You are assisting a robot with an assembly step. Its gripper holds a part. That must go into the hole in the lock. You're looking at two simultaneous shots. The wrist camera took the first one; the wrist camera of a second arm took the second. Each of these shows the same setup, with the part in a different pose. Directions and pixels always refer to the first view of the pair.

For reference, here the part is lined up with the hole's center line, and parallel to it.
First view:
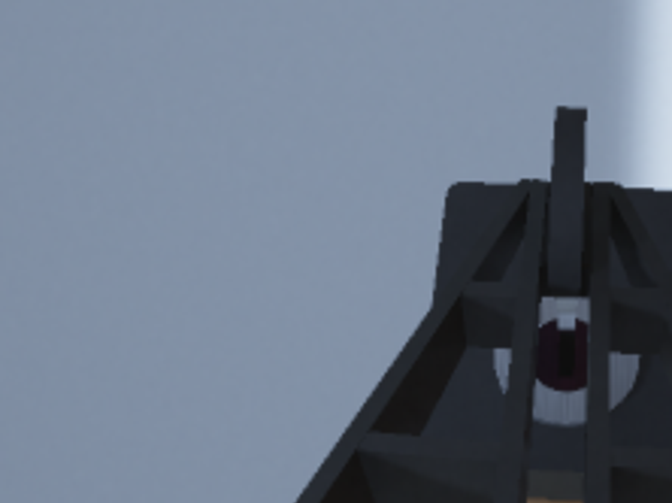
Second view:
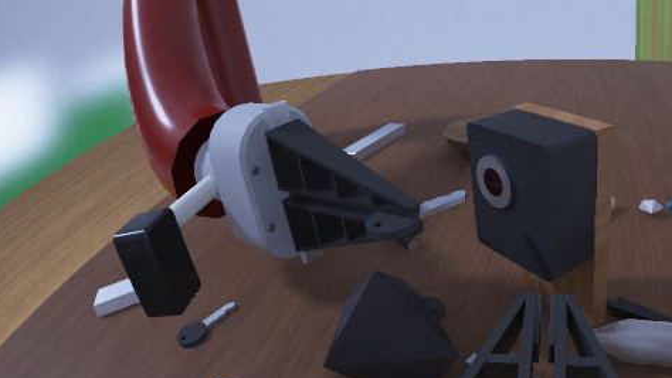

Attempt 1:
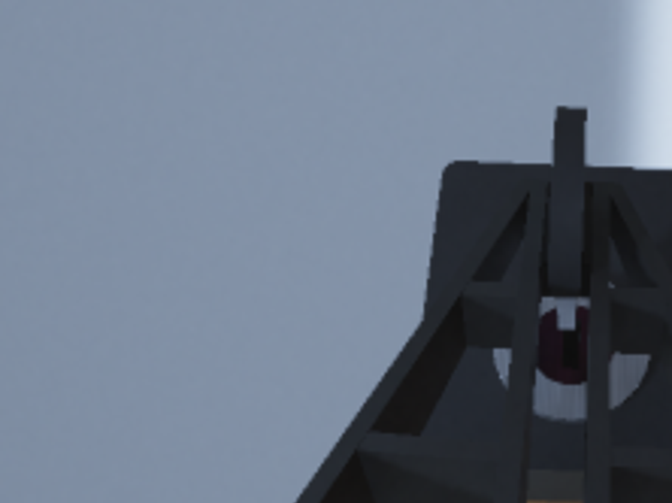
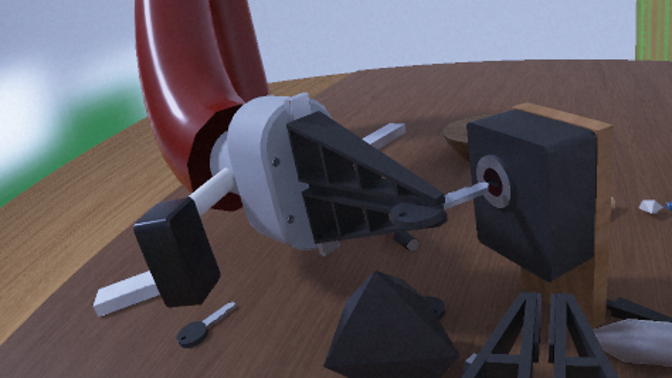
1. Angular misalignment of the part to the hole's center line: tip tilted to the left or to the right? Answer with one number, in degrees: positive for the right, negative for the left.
0
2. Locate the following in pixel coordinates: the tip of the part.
(567, 320)
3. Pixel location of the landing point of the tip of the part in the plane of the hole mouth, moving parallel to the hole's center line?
(566, 331)

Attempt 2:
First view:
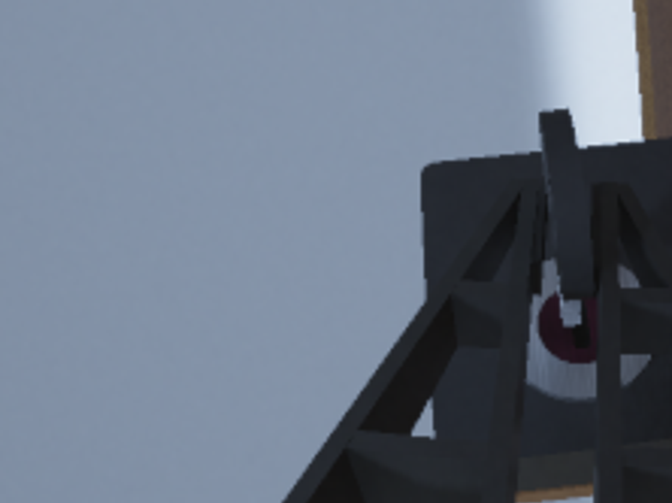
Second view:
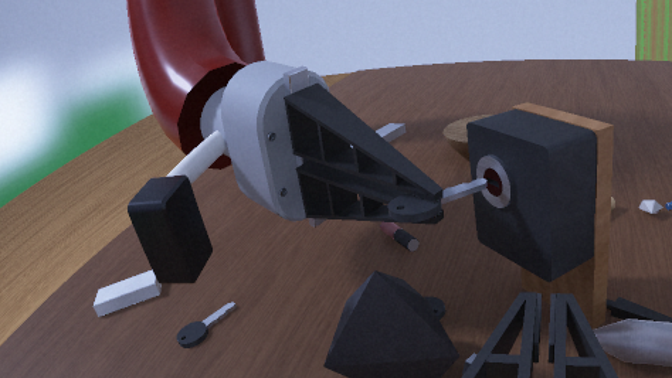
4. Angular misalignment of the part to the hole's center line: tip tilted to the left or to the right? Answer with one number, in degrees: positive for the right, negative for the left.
1
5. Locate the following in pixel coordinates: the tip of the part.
(570, 316)
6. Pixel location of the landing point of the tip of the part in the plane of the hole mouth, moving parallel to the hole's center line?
(570, 325)

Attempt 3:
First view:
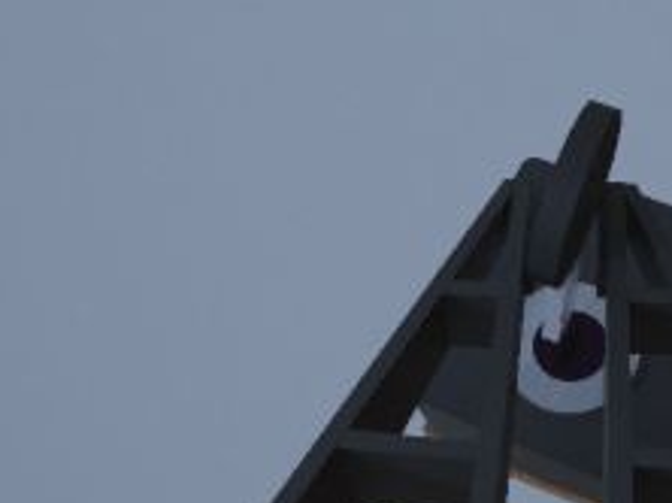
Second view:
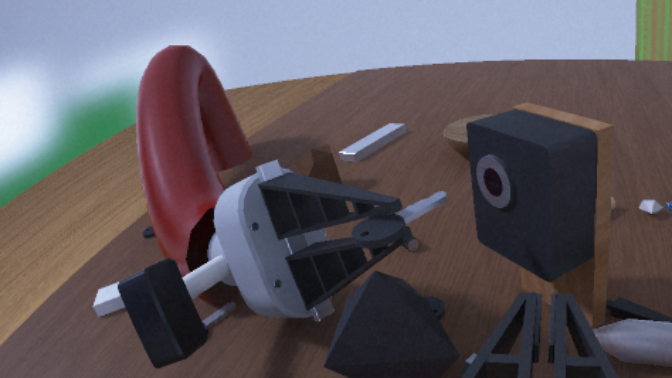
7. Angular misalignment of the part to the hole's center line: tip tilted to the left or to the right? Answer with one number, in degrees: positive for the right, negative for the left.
-5
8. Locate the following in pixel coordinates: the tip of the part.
(554, 333)
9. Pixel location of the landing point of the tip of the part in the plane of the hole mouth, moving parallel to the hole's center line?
(557, 375)

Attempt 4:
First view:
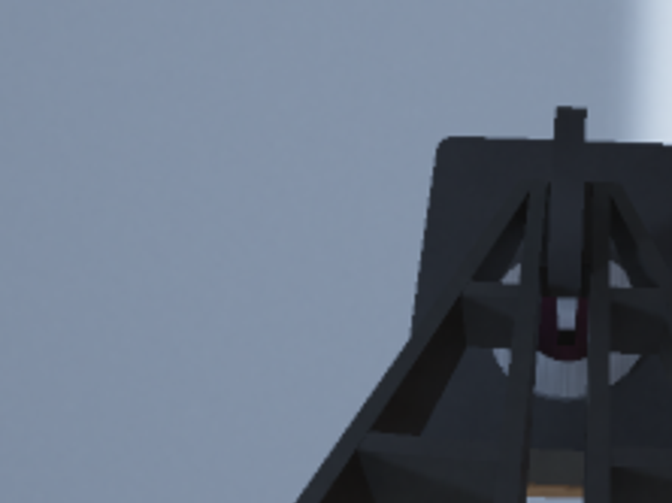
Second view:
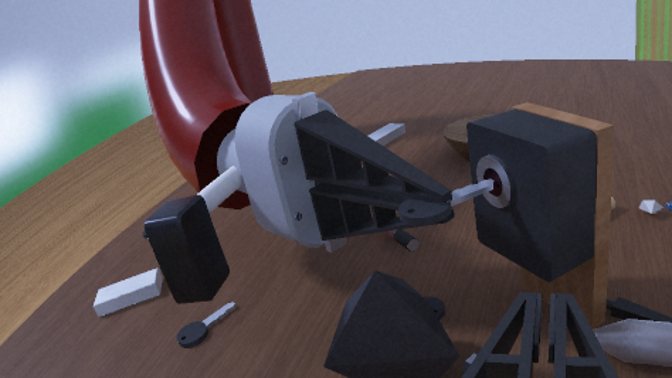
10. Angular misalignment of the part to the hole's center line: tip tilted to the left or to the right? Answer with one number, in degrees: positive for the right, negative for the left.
0
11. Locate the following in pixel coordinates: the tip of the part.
(567, 320)
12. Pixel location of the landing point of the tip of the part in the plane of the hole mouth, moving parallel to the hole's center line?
(567, 320)

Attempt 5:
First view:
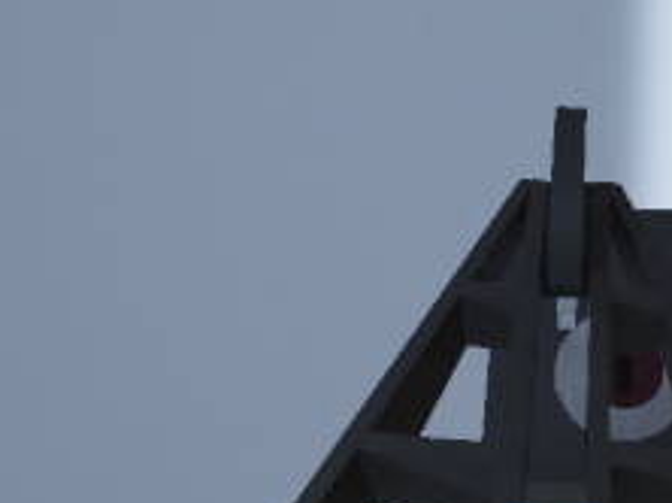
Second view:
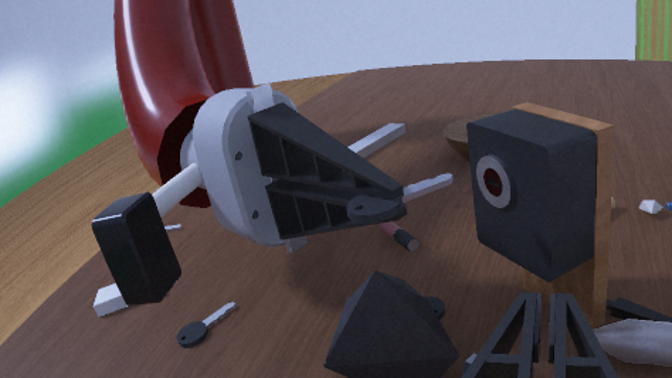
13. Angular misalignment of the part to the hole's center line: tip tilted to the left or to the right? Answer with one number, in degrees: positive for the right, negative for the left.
0
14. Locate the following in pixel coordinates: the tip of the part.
(567, 320)
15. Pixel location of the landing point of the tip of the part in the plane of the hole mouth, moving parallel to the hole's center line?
(566, 366)
